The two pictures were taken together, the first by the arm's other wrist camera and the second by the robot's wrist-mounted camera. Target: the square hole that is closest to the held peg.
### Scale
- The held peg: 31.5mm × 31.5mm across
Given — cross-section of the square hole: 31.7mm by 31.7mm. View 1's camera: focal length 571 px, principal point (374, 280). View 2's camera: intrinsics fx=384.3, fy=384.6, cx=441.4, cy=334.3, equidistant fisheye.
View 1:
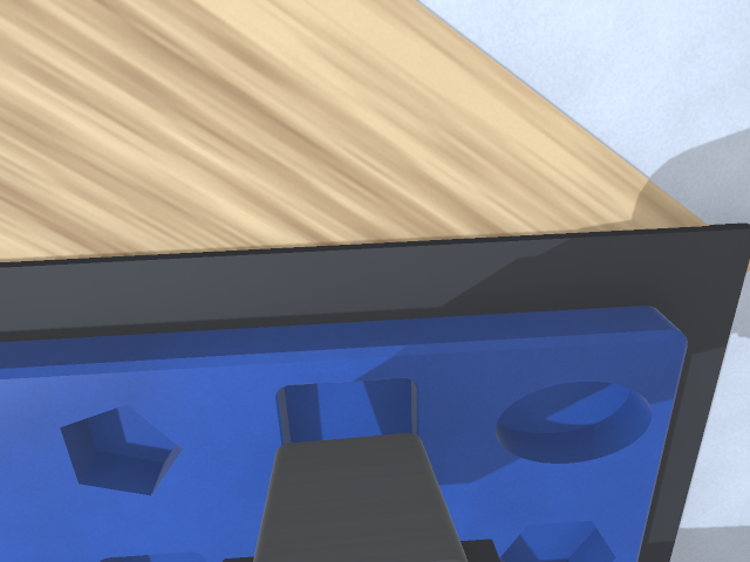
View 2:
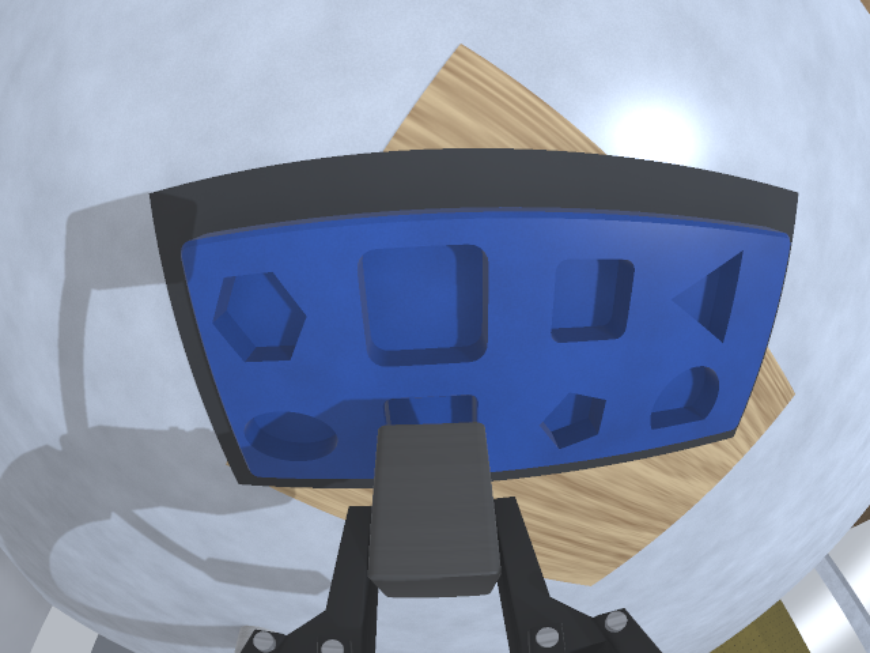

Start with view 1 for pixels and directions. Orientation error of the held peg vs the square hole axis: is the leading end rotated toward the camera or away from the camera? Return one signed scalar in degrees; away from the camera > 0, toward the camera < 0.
+16
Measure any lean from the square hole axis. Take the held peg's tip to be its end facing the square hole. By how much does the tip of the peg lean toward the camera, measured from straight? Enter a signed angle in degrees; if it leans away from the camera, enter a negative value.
-16°
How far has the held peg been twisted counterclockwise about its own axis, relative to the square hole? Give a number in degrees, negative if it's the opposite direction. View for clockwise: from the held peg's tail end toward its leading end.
0
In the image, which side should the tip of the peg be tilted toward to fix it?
Right
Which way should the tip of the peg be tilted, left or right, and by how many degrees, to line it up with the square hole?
Right, 2 degrees
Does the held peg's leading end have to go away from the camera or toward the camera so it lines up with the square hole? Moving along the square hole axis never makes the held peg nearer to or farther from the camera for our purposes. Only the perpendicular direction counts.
toward
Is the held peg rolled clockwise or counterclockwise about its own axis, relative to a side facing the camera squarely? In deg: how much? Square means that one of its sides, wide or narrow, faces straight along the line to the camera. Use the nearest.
clockwise, 1°
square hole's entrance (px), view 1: (350, 438)
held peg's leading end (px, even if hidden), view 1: (353, 505)
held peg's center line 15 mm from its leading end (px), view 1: (356, 546)
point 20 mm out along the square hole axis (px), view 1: (352, 503)
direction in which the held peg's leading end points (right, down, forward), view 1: [-0.08, -0.14, 0.99]
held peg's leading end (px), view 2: (433, 450)
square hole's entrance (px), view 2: (432, 434)
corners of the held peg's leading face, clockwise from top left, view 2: (378, 425), (483, 421), (478, 470), (392, 473)
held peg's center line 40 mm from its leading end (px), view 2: (435, 573)
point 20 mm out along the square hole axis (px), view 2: (434, 473)
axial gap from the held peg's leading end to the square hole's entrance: 15.2 mm
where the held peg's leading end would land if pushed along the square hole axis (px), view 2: (431, 421)
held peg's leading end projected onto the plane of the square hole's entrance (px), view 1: (351, 456)
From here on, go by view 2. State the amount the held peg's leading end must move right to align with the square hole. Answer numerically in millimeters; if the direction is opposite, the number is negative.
+0.1
